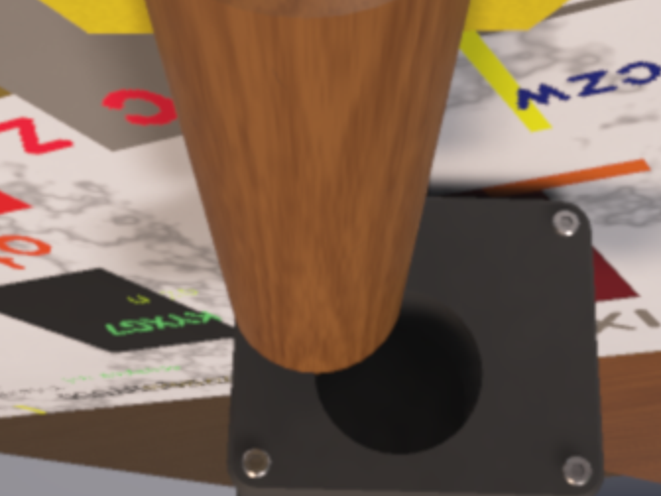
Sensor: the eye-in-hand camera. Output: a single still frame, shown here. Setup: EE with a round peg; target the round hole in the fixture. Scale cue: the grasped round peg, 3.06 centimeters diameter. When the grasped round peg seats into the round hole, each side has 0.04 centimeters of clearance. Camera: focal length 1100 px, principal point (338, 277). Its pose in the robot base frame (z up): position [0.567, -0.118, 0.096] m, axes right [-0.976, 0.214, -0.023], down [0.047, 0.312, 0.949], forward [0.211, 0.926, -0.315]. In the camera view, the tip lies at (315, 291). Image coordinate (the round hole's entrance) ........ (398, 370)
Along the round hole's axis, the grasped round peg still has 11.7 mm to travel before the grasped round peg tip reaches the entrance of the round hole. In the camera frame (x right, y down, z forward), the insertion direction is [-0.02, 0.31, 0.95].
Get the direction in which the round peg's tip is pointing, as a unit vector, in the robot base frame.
[0.23, 0.97, 0.00]

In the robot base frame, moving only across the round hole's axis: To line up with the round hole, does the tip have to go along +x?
no

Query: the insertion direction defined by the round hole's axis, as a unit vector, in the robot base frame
[0.23, 0.97, 0.00]

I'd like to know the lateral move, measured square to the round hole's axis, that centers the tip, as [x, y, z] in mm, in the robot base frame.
[-15.2, 3.7, 11.2]

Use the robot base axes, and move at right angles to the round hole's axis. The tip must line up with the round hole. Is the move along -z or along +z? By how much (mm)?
11.2 mm +z

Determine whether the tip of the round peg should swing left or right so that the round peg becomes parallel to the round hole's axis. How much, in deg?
0 degrees

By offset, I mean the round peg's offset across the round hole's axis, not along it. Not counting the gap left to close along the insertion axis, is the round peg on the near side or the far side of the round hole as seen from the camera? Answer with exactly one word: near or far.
far

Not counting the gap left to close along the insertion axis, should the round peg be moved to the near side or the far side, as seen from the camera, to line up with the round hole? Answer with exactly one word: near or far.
near

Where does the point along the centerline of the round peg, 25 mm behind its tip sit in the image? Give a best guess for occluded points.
(314, 244)

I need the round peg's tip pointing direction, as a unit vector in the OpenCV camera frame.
[-0.01, 0.31, 0.95]

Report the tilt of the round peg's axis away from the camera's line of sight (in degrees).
17

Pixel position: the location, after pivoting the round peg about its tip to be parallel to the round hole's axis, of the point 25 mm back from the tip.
(316, 243)

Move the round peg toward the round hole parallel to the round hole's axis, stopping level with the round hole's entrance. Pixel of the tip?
(315, 310)
